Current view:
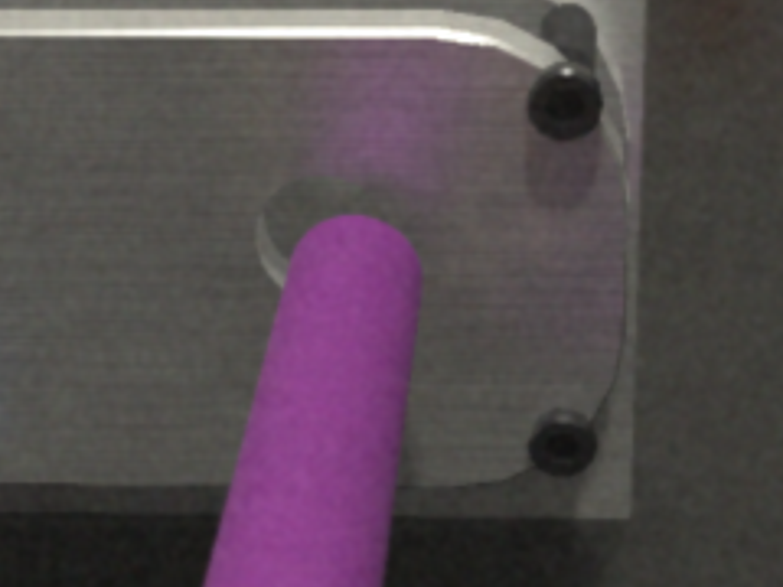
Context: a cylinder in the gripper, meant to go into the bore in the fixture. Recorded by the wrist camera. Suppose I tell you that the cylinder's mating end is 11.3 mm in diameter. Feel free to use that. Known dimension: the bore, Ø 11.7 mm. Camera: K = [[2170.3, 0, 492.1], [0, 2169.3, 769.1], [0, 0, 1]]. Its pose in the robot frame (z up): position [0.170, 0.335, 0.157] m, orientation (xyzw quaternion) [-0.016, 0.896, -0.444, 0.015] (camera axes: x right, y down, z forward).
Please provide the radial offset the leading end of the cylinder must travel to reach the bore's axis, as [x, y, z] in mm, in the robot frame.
[3.2, 0.0, 0.9]
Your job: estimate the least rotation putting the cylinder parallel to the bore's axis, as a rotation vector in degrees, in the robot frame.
[-1, 0, -1]
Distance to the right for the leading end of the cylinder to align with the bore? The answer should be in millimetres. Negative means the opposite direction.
-3.4
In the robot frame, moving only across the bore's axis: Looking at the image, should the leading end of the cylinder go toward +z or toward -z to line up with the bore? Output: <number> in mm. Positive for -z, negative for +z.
-0.9
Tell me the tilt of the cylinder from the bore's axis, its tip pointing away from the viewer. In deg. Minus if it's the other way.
1.2
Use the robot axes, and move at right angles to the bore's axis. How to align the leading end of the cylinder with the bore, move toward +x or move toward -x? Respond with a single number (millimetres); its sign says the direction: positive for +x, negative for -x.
3.2
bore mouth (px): (323, 241)
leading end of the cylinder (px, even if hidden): (356, 275)
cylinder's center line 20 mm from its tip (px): (335, 381)
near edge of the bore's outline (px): (338, 178)
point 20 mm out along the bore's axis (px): (296, 346)
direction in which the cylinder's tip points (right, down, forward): [0.03, -0.59, 0.81]
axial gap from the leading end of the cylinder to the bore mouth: 4.9 mm
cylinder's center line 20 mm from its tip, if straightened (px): (332, 385)
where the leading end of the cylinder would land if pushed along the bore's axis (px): (362, 251)
